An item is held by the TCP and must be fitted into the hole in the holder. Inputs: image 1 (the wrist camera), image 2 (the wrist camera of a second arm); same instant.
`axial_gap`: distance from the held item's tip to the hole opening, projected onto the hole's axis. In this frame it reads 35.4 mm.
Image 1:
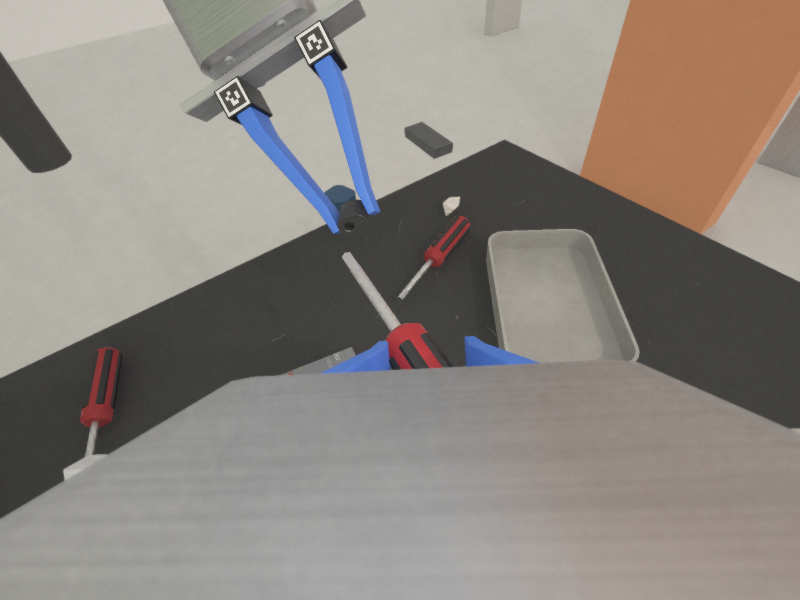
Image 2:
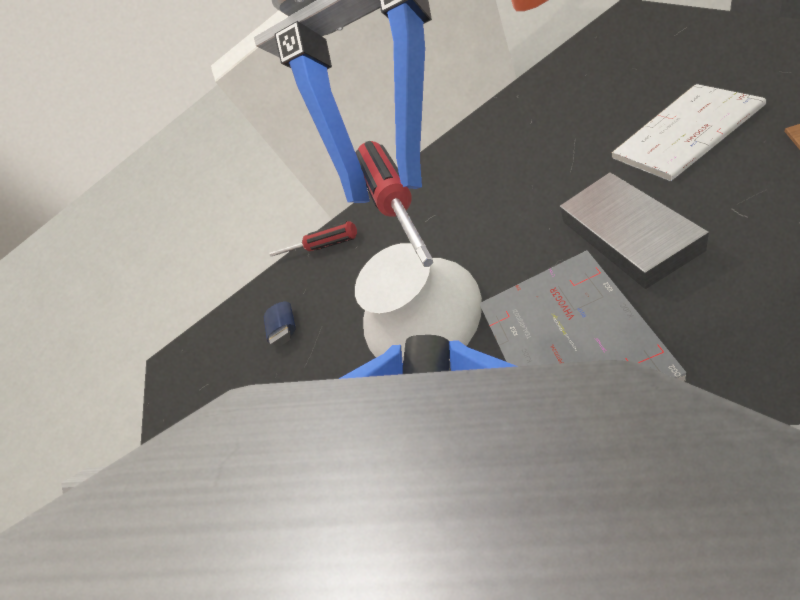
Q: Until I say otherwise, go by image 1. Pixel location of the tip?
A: (346, 255)

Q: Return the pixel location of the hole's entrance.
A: (349, 227)

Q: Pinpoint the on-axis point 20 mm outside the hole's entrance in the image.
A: (346, 248)

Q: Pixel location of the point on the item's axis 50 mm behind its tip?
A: (393, 324)

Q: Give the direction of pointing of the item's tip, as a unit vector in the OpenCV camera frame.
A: [-0.49, -0.66, 0.57]

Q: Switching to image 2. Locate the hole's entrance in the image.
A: (433, 342)

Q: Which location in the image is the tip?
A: (428, 262)

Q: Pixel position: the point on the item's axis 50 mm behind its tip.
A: (398, 208)

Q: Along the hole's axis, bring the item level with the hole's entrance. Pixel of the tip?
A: (421, 335)

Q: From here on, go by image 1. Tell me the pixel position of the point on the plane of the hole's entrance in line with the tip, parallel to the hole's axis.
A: (351, 216)

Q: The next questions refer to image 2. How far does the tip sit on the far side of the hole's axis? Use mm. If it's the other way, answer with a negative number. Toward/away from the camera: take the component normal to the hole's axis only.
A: -5.4

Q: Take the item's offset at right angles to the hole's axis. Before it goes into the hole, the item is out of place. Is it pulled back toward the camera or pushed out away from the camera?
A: Pulled back

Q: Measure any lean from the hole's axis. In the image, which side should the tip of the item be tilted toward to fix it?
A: Left

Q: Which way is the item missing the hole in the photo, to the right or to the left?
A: It's missing it to the left.

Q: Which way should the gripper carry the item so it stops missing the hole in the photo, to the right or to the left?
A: It should carry it to the right.

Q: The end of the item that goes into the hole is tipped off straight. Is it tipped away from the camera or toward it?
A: toward

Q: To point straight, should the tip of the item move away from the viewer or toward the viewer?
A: away

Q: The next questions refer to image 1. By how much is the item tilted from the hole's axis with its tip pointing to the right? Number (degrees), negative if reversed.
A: -28.3
